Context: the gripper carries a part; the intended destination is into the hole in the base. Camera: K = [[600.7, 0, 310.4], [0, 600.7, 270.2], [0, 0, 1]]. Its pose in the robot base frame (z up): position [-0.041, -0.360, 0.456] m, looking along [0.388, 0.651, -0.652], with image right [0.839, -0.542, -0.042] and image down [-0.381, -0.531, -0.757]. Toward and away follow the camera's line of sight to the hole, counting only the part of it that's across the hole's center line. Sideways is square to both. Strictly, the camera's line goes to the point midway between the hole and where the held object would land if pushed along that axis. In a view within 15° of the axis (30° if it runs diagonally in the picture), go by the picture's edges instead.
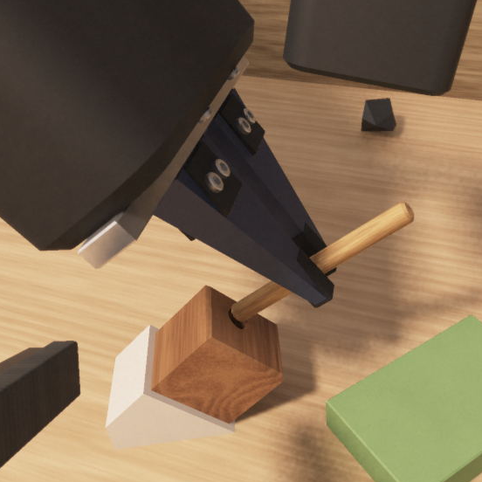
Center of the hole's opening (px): [238, 319]
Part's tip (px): [236, 313]
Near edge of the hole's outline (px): [234, 322]
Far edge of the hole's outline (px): [242, 315]
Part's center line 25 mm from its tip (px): [289, 282]
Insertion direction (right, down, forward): [-0.69, 0.61, 0.39]
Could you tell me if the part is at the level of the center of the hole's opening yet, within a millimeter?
Yes
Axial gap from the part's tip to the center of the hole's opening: 0.08 cm
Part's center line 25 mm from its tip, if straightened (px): [283, 271]
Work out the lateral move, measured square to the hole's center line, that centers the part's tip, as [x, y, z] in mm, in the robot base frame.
[0.5, -1.4, -1.1]
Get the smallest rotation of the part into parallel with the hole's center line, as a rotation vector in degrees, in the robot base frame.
[-7, -3, 6]
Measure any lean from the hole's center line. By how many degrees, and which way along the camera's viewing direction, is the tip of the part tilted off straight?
4° away from the camera
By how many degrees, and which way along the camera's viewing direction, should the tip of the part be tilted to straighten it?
4° toward the camera
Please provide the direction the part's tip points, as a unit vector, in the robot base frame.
[-0.65, 0.46, -0.60]
